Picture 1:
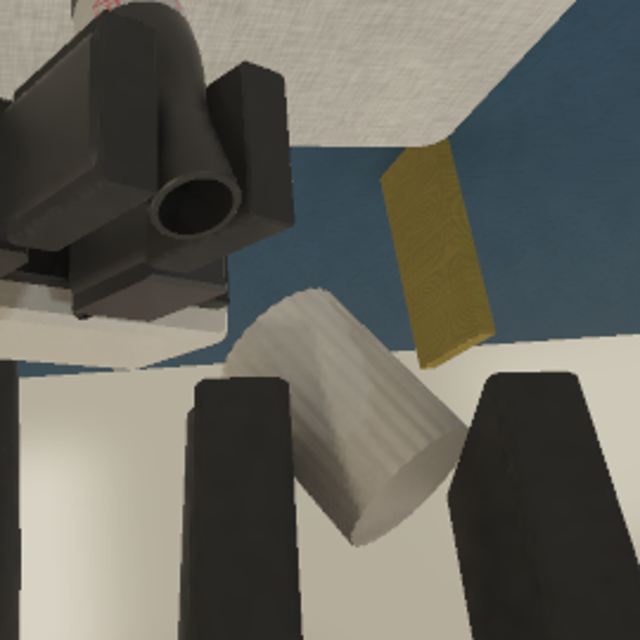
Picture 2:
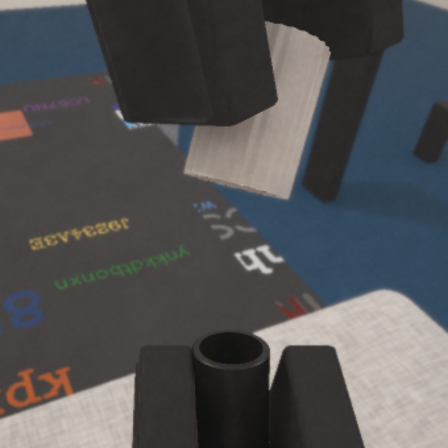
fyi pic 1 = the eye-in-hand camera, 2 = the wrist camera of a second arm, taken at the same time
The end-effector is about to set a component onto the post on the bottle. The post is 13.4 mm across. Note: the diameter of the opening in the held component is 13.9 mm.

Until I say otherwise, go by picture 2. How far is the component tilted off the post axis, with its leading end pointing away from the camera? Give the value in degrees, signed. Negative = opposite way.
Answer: -14
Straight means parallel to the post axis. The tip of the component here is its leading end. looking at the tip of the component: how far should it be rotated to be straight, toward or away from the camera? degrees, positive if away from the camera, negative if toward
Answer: +14°
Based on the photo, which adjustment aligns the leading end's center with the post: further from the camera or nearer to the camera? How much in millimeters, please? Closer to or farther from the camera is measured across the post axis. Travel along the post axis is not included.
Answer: Nearer, 4.1 mm
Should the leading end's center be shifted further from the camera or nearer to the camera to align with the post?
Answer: Nearer
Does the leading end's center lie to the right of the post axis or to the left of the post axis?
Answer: Right
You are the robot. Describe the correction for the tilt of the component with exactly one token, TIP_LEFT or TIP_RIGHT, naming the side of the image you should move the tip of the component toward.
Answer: TIP_RIGHT
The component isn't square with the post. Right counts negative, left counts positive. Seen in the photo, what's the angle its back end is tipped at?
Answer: -15°
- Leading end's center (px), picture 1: (278, 345)
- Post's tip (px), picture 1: (196, 207)
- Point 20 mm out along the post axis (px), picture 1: (235, 316)
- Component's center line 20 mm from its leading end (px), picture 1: (394, 468)
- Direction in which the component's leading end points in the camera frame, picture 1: [-0.61, -0.58, 0.53]
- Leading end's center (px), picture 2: (235, 185)
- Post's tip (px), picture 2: (230, 347)
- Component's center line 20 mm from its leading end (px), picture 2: (269, 61)
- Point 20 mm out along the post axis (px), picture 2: (230, 236)
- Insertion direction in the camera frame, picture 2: [0.05, 0.95, 0.32]
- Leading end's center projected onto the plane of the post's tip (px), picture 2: (235, 335)
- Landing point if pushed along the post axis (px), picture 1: (218, 190)
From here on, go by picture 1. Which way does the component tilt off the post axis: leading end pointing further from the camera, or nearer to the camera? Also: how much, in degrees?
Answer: Nearer, 5°
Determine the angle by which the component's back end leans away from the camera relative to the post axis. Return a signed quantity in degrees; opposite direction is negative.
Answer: 5
